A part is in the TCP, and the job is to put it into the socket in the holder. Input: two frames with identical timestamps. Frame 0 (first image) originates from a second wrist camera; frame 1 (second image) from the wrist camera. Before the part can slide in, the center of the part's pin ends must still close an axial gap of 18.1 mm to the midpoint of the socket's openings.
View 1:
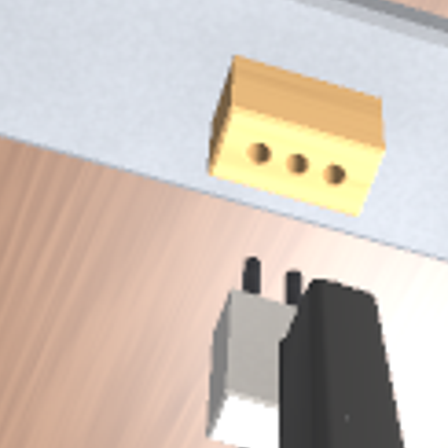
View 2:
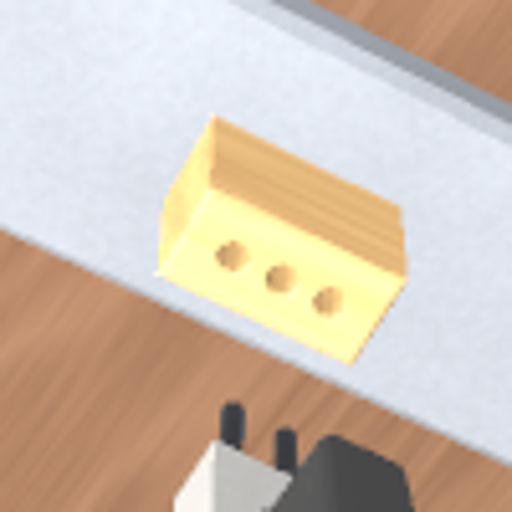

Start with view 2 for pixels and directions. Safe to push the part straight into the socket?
Yes. It's lined up and straight, so guide it straight in.
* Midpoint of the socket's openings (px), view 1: (295, 164)
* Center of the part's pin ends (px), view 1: (293, 276)
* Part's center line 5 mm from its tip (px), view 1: (293, 311)
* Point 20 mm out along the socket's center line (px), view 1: (295, 289)
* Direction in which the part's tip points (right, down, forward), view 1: [0.00, -0.57, 0.82]
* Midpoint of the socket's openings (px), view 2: (282, 281)
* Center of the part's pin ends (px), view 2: (285, 437)
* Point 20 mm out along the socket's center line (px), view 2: (283, 455)
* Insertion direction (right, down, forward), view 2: [0.00, -0.56, 0.83]
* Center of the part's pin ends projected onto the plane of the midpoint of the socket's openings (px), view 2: (284, 281)
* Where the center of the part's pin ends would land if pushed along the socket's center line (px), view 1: (294, 164)
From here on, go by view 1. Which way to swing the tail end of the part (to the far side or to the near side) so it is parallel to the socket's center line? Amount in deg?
1° to the near side
